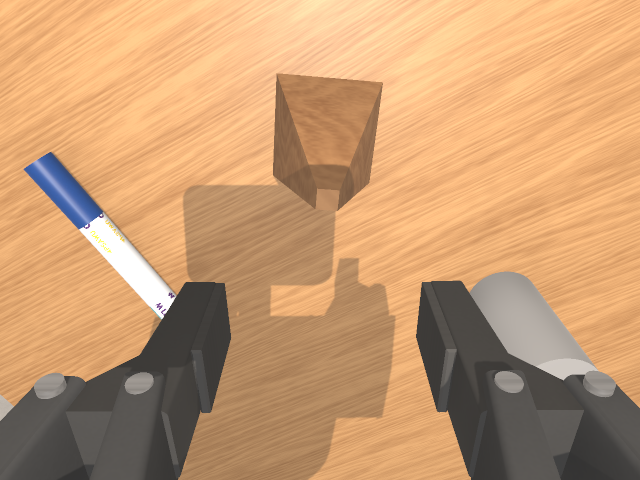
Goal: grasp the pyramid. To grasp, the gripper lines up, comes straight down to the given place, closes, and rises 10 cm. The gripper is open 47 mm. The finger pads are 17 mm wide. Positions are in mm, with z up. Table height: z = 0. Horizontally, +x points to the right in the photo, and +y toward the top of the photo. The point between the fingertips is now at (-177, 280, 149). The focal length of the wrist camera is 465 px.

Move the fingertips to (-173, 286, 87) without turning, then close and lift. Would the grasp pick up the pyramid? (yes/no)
yes

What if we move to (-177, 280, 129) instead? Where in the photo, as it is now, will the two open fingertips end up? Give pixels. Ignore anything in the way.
(241, 268) and (405, 267)

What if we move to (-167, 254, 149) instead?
(273, 387) and (445, 387)
